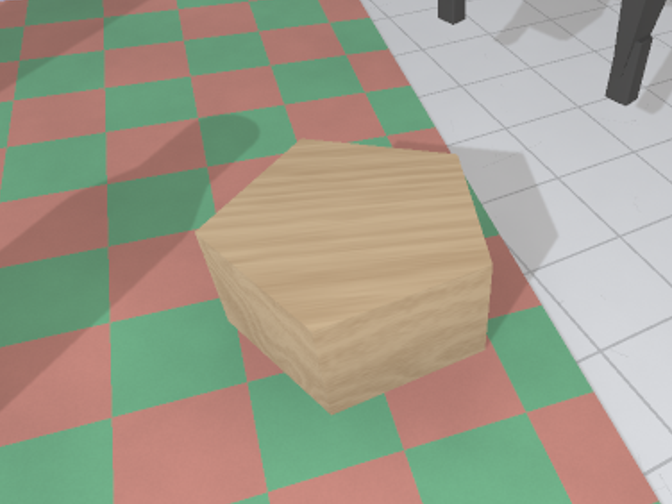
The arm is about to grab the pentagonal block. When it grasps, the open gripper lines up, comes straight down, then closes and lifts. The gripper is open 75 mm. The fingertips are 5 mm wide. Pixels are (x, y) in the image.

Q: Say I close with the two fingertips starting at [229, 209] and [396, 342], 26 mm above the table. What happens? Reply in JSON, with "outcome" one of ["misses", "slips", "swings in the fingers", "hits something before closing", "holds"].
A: {"outcome": "holds"}
